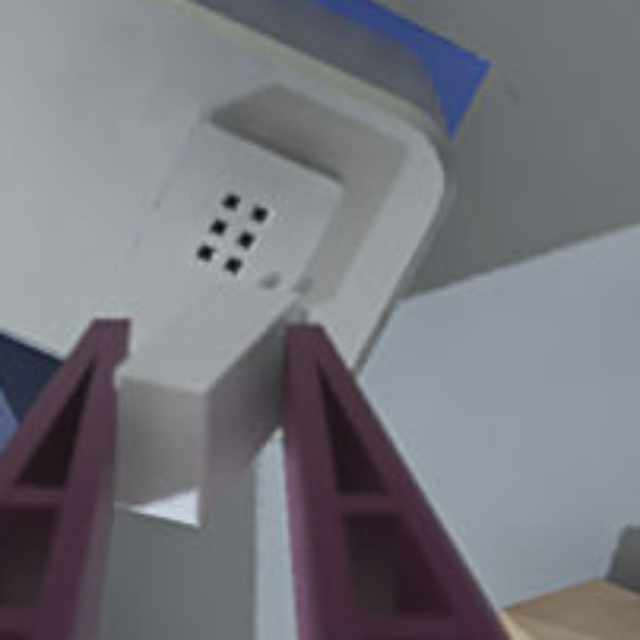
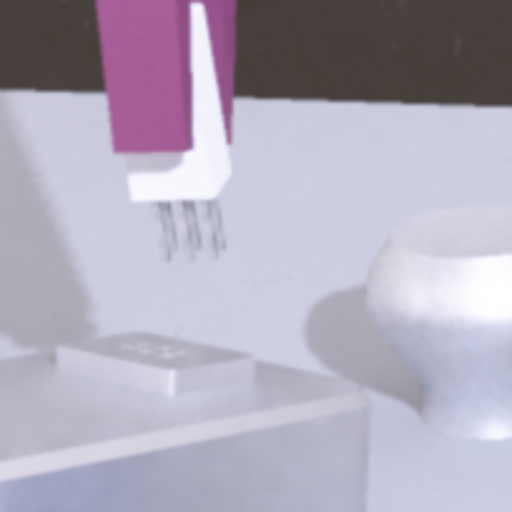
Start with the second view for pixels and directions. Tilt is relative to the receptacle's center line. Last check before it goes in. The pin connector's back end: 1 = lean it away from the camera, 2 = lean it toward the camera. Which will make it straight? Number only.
1

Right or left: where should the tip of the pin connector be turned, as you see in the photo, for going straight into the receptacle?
left

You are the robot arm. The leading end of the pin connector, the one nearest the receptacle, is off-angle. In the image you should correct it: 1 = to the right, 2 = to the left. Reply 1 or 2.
2

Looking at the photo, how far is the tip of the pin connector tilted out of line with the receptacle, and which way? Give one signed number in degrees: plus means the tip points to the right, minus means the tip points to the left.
12.0°

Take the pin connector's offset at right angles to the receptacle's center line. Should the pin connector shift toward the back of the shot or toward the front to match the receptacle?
Toward the front

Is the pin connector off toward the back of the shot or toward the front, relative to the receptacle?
Toward the back

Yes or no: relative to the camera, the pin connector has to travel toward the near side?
Yes

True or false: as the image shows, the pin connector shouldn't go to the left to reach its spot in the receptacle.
False

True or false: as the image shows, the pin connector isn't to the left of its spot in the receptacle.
True

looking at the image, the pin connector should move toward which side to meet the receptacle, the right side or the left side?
the left side

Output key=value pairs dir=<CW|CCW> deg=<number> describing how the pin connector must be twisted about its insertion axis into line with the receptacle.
dir=CW deg=23.3

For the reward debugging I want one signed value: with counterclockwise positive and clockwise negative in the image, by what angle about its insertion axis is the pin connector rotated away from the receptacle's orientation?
23.3°
